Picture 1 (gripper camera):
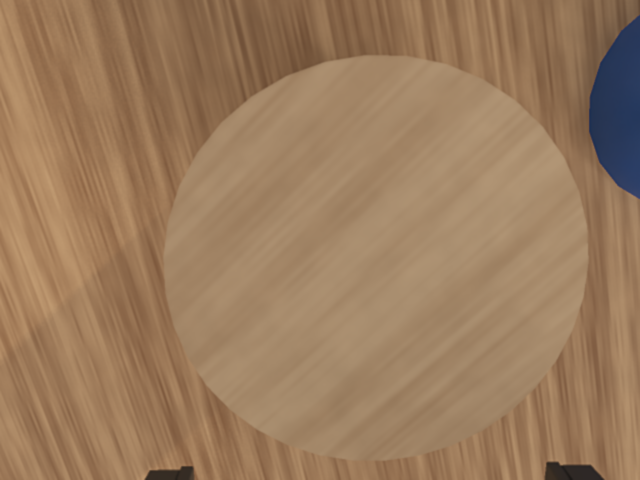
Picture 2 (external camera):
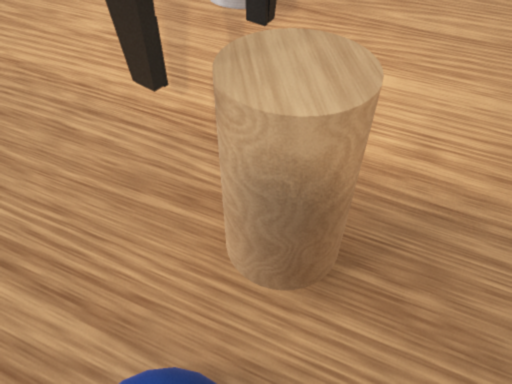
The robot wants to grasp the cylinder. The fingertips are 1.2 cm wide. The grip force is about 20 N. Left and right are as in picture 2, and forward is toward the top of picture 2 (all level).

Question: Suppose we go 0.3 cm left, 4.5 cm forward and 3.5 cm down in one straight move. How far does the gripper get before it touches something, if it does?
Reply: All the way
